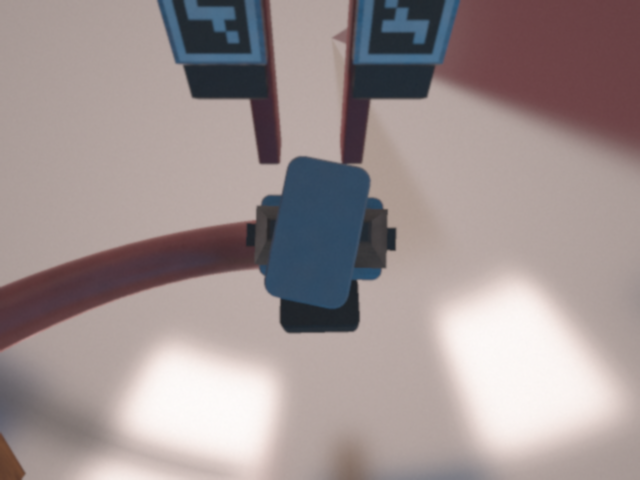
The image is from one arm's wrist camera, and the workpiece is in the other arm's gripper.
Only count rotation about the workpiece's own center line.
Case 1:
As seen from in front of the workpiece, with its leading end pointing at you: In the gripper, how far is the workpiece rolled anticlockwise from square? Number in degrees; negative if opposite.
-10

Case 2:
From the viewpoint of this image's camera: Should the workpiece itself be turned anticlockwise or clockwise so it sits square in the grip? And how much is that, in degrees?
Anticlockwise, 10°

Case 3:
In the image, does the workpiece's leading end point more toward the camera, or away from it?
Toward
